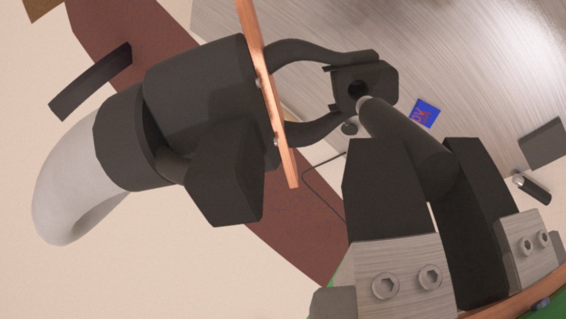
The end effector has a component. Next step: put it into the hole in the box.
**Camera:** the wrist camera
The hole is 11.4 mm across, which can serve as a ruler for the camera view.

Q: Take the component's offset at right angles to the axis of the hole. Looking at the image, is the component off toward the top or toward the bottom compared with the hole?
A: It's off toward the bottom of the image.
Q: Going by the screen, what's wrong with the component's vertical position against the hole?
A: It's low
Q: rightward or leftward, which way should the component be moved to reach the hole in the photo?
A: leftward
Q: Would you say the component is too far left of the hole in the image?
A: No
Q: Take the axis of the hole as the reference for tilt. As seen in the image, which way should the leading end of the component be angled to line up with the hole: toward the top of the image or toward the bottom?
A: top
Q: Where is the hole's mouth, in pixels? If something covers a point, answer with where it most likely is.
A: (358, 90)
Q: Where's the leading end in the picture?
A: (366, 106)
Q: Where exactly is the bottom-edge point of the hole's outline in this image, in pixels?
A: (357, 100)
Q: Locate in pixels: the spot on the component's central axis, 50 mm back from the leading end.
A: (414, 153)
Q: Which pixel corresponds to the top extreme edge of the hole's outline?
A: (360, 80)
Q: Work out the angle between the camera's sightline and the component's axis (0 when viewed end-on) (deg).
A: 23°
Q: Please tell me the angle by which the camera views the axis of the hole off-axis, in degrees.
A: 26°
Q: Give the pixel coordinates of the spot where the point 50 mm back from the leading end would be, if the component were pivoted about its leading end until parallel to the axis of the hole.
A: (406, 178)
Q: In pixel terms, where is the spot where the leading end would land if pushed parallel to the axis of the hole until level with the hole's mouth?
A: (360, 96)
